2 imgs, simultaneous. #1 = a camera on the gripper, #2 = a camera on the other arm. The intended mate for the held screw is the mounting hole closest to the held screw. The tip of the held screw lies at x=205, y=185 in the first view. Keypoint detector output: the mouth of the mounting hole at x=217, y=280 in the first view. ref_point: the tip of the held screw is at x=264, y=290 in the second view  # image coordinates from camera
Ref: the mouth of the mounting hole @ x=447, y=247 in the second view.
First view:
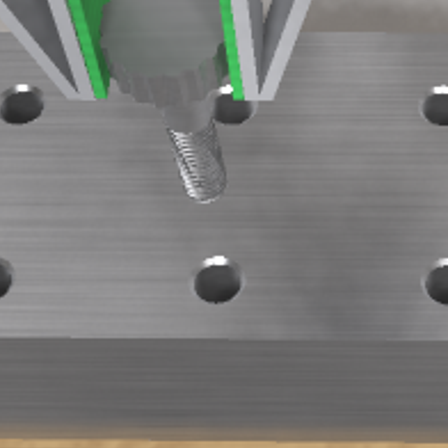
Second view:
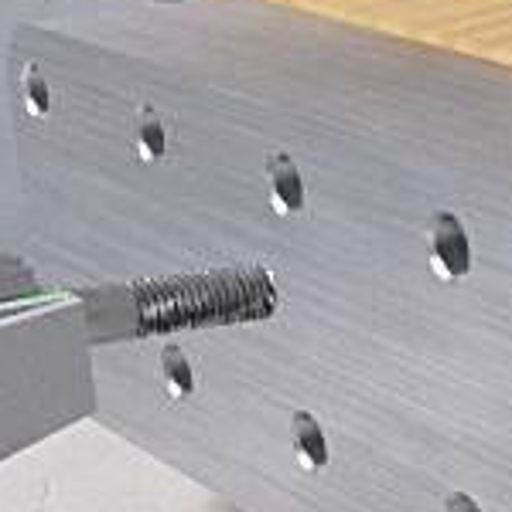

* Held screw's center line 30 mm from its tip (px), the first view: x=166, y=32
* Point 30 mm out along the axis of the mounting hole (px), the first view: x=190, y=145
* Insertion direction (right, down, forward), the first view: [0.01, 0.47, 0.88]
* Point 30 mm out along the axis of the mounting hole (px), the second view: x=199, y=310
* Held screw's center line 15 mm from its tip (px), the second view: x=129, y=310
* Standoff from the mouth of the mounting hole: 22 mm
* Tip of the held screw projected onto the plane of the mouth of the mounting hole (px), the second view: x=442, y=245
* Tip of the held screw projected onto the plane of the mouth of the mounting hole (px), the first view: x=223, y=280

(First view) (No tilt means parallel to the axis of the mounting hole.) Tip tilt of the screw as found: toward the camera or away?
As found, the tip is tilted 6° away from the camera.

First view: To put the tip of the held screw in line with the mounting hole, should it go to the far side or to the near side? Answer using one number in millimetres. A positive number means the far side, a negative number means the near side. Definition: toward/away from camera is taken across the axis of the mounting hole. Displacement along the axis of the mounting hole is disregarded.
0

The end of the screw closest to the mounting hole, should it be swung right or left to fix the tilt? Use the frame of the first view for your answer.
It should be swung left.

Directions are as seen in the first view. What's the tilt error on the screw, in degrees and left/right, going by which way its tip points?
2° right
